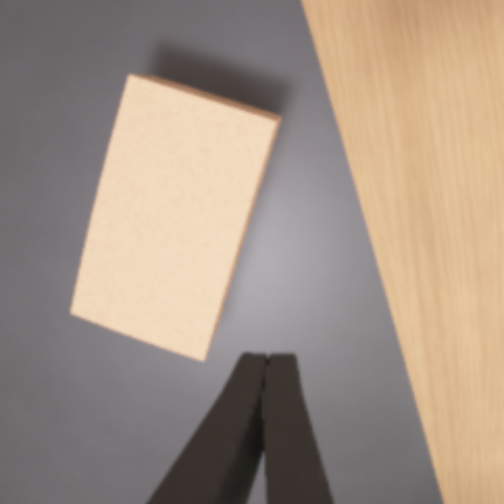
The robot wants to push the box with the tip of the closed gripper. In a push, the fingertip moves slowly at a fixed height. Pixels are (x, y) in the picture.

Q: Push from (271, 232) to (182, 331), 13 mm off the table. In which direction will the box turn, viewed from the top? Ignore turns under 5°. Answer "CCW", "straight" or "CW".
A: CW
